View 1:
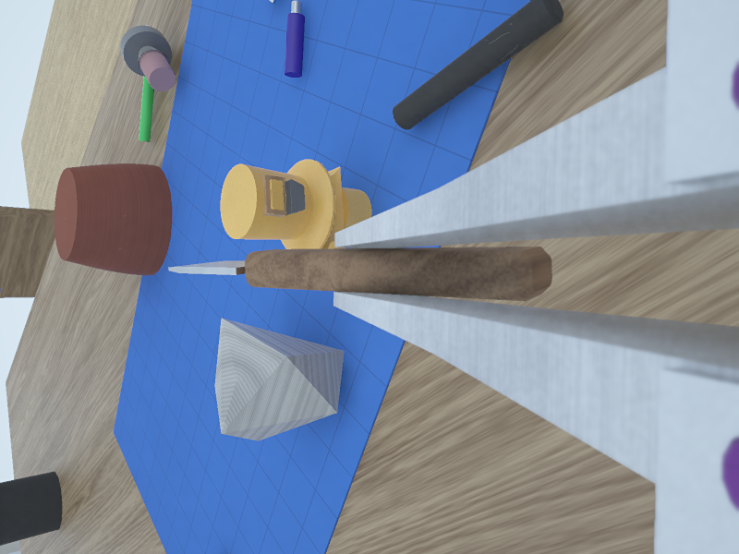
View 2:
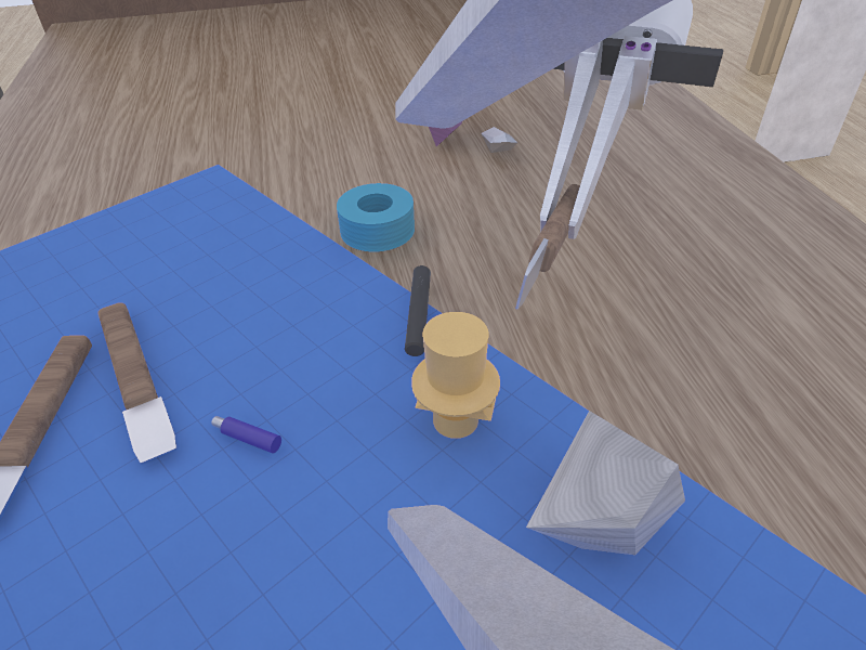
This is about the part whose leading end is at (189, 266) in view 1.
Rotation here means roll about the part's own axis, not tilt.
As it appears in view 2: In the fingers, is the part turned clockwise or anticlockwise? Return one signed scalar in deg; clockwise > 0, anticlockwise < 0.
7
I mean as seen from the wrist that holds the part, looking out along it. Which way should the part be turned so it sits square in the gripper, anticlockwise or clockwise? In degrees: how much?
7 degrees clockwise
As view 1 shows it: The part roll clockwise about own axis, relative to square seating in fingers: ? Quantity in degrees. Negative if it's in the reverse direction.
-7
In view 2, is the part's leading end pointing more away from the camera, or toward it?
Toward
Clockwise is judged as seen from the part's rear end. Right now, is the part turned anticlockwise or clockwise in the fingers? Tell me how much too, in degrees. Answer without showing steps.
7 degrees anticlockwise
